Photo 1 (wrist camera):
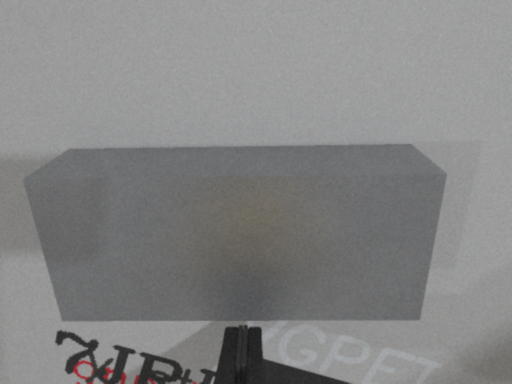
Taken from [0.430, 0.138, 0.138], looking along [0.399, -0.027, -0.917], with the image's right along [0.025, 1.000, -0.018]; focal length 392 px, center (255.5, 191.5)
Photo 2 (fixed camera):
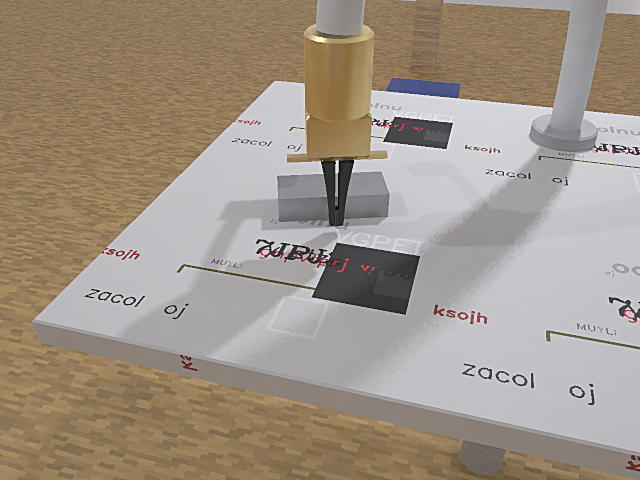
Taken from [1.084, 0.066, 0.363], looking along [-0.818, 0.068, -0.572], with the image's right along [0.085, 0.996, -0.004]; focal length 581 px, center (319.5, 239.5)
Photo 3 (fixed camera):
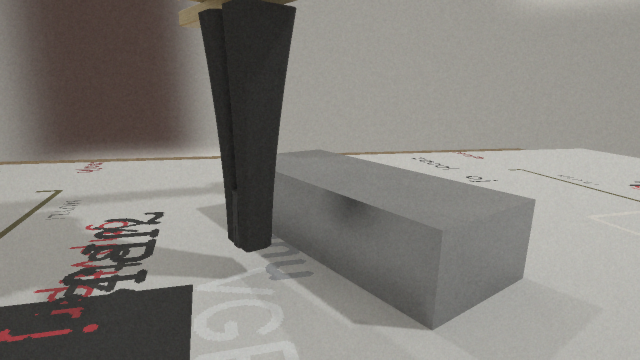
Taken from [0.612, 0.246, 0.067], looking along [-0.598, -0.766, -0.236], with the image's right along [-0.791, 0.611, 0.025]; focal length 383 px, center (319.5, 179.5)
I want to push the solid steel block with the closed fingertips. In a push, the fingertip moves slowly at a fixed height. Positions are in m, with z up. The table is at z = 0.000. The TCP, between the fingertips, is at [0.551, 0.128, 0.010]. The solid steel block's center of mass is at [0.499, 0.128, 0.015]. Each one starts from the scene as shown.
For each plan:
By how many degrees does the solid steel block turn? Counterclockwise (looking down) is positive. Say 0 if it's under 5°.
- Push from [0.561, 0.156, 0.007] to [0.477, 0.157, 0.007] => 41
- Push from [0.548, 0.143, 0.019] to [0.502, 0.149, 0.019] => 21
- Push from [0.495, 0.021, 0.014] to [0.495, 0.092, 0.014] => 0
